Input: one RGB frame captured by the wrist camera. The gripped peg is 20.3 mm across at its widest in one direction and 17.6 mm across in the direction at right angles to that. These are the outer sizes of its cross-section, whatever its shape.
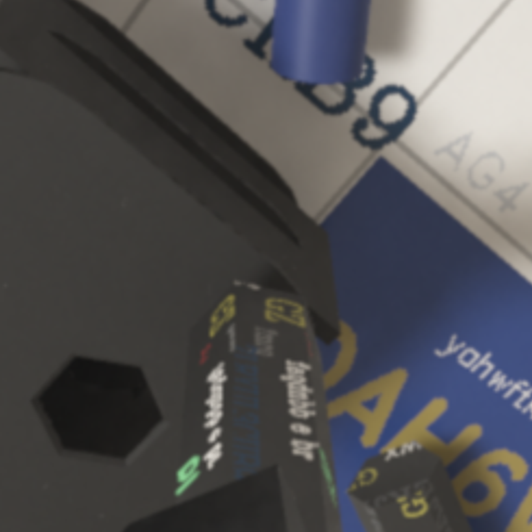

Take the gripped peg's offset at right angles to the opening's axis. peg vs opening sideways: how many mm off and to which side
23.6 mm, right
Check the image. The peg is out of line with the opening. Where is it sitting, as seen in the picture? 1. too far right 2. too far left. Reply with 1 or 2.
1
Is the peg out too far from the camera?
No
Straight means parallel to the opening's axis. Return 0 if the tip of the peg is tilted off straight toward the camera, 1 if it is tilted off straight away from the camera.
1
